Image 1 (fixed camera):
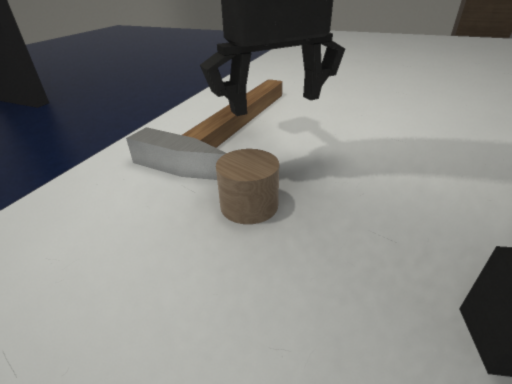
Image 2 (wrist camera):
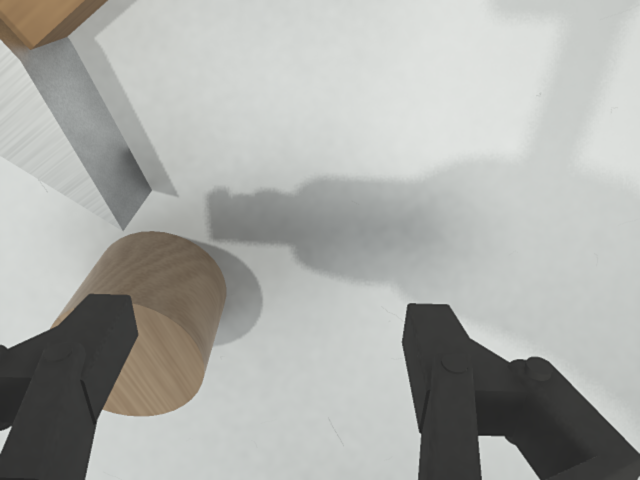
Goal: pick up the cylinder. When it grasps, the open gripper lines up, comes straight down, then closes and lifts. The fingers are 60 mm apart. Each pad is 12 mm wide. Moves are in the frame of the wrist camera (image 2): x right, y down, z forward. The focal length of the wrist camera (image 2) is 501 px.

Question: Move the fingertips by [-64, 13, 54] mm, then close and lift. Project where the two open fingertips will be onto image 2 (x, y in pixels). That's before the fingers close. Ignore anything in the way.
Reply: [1, 331] and [182, 336]

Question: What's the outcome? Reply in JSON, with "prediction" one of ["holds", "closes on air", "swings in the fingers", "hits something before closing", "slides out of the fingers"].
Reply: {"prediction": "hits something before closing"}

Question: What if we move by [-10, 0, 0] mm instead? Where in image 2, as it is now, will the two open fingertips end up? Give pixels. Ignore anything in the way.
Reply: [90, 316] and [359, 324]

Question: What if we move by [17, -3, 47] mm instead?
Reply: [244, 284] and [434, 289]

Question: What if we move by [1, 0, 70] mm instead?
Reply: [208, 287] and [374, 291]

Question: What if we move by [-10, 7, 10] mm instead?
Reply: [108, 338] and [356, 345]
